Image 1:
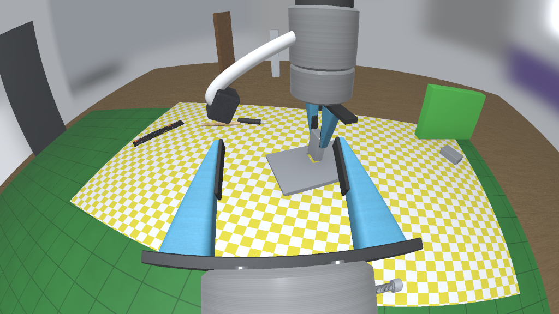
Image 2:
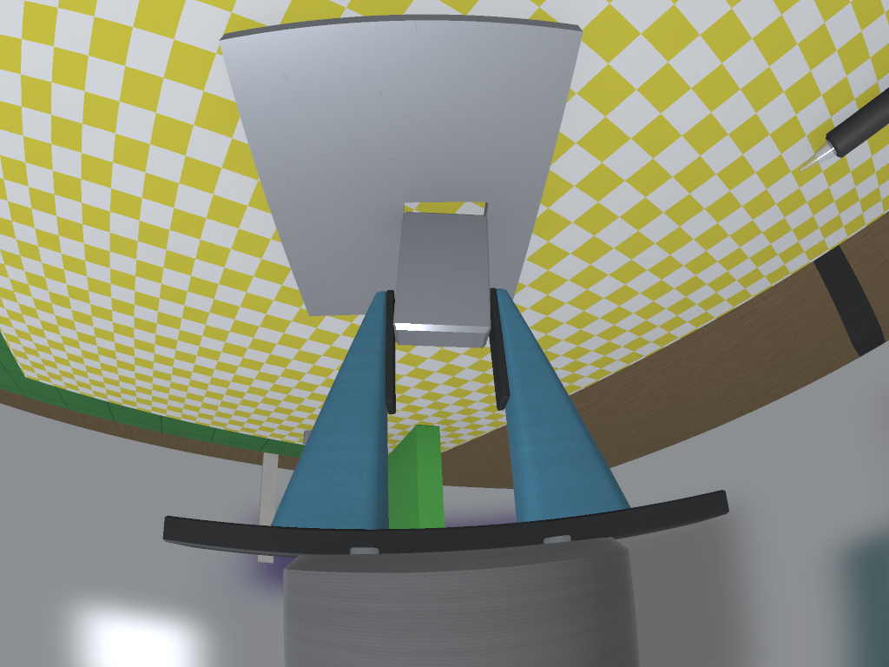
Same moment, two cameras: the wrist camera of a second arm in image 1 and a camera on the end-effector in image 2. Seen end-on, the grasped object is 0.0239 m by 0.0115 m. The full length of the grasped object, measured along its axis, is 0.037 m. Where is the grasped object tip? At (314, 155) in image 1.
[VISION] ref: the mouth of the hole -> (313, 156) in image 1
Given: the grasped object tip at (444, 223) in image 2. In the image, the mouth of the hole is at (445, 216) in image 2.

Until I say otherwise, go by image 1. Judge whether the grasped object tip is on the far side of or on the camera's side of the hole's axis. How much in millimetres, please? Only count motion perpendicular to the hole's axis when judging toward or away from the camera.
0.4 mm to the far side
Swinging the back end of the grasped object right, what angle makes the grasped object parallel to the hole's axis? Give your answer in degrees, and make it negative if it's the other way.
-6
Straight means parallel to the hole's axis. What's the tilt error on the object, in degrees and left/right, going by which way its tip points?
6° left
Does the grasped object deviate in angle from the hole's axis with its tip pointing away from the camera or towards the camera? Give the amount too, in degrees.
1° away
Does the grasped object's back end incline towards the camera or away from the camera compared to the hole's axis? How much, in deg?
1° towards
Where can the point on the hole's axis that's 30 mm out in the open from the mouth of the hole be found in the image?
(314, 138)
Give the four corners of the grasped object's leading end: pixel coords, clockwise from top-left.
(307, 151), (314, 150), (321, 160), (314, 161)
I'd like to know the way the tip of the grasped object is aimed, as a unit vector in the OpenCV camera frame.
[-0.07, 0.76, 0.64]
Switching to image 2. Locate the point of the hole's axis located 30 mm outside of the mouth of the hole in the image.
(451, 300)
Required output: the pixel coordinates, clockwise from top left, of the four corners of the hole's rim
(403, 202), (488, 202), (484, 229), (404, 230)
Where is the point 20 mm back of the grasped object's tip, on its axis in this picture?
(442, 280)
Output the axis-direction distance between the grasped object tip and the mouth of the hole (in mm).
1.3
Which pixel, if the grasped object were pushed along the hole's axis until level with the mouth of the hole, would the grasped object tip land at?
(444, 220)
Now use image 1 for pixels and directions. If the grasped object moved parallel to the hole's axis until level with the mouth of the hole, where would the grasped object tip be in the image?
(314, 156)
